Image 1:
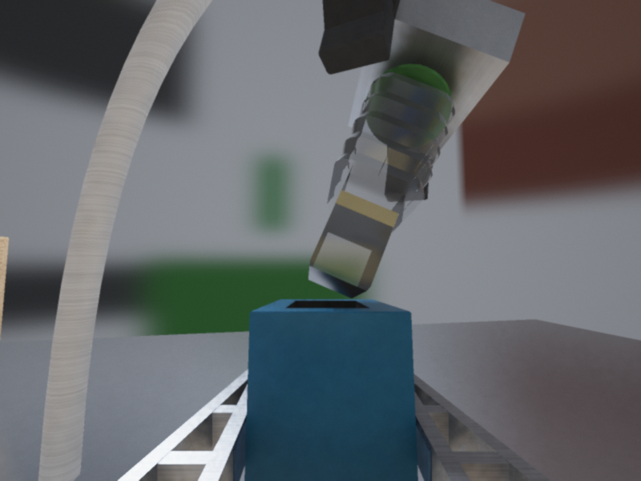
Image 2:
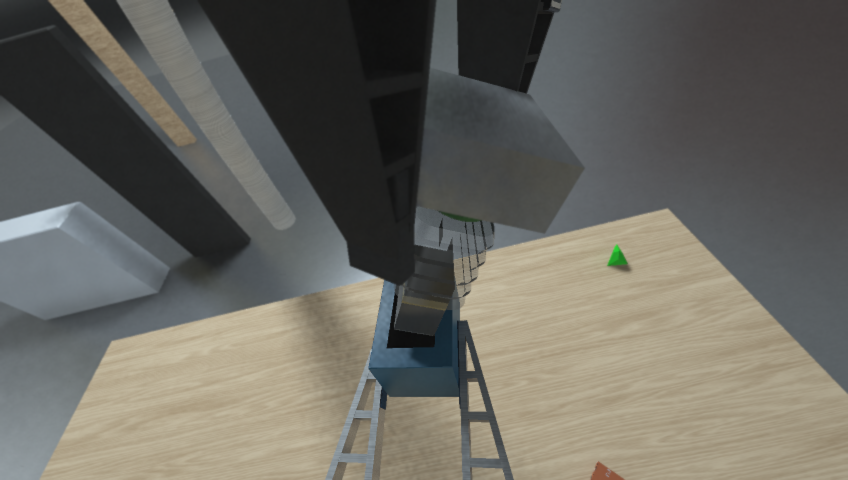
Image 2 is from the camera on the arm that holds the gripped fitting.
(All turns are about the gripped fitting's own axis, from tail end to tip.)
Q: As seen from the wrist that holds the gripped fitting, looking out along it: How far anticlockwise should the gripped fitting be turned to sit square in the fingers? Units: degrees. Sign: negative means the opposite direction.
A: -29
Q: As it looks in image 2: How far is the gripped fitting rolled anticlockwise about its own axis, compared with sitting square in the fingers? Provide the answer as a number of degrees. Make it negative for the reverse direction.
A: +29
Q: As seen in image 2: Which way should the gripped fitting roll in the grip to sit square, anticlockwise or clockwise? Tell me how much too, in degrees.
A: clockwise, 29 degrees
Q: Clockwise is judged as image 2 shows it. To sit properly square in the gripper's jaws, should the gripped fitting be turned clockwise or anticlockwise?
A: clockwise
